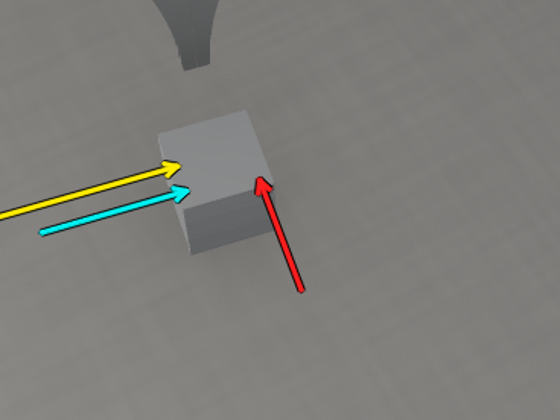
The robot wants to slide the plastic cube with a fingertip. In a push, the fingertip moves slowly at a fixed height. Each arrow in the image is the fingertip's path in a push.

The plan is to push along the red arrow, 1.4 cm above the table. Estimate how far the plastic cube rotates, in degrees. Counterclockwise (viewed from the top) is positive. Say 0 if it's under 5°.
20
